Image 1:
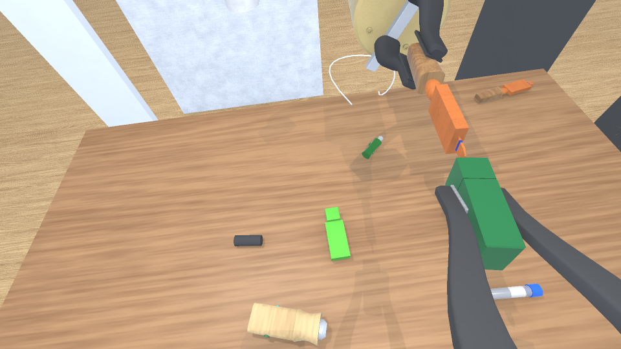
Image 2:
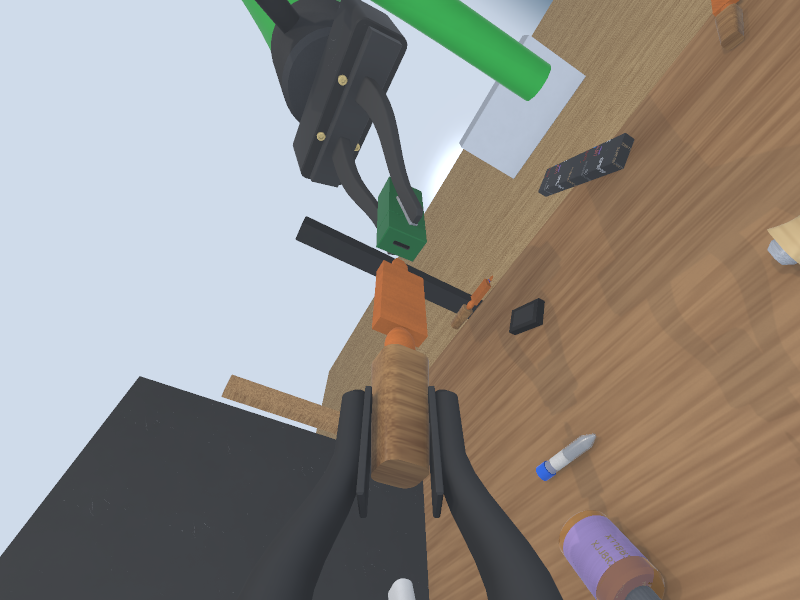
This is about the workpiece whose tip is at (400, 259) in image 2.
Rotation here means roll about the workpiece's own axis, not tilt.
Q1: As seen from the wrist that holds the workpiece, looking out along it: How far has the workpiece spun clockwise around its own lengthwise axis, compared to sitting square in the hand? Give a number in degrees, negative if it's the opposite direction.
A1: 29
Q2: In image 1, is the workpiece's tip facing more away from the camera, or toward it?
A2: Toward
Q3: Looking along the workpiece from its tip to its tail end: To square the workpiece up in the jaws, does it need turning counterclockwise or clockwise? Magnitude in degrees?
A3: 29° clockwise
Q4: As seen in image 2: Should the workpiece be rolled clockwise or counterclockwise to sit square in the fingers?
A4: Counterclockwise
